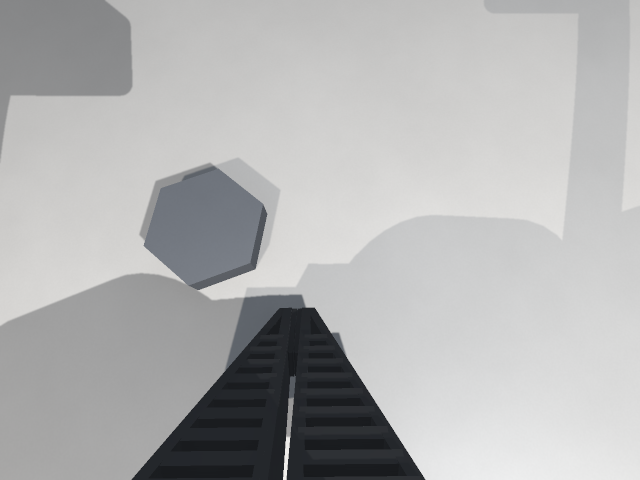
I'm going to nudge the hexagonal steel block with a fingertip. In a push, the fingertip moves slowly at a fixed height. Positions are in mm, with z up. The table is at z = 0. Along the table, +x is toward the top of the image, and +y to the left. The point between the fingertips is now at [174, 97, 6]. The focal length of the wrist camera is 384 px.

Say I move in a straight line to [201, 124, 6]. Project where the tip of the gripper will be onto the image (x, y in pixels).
[233, 253]

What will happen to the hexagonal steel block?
It slides along with almost no turn.
